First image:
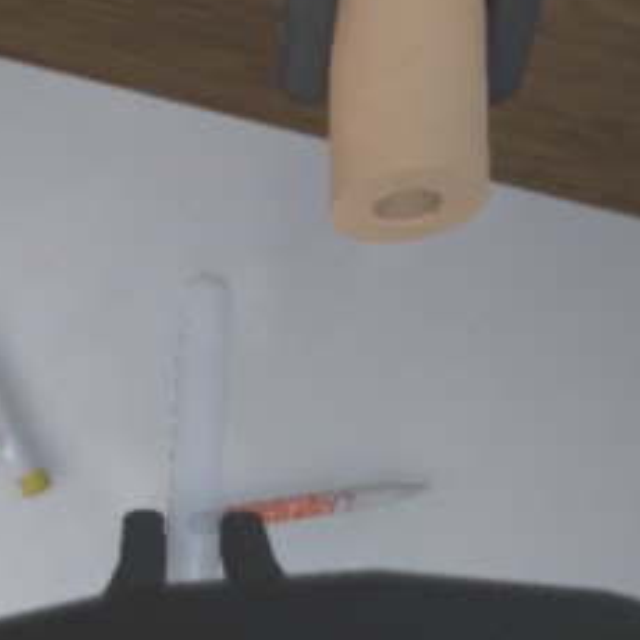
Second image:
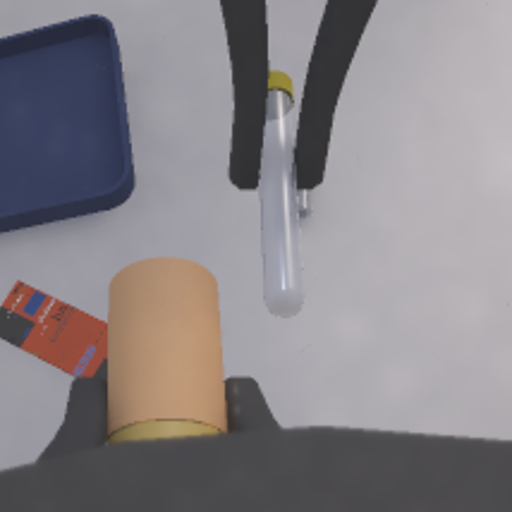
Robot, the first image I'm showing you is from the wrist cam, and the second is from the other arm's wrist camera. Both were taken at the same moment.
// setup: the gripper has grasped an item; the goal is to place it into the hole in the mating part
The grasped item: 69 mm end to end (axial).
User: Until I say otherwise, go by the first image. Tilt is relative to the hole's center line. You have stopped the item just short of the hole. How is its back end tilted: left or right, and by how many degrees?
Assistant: Left, 3°
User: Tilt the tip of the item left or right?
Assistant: Left
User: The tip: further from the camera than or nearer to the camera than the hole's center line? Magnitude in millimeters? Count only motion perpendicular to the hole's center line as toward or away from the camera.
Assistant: 8.9 mm further
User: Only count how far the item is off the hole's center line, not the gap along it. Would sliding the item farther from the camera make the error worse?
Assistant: Yes
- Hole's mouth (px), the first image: [407, 208]
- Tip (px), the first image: [208, 276]
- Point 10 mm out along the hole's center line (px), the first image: [407, 277]
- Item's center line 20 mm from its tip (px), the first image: [201, 400]
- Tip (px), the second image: [285, 314]
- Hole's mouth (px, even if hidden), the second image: [163, 290]
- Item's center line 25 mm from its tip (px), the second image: [280, 222]
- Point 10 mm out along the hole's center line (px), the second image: [161, 248]
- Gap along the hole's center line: 3.7 mm
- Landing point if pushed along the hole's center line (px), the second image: [287, 329]
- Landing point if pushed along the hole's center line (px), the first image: [208, 253]
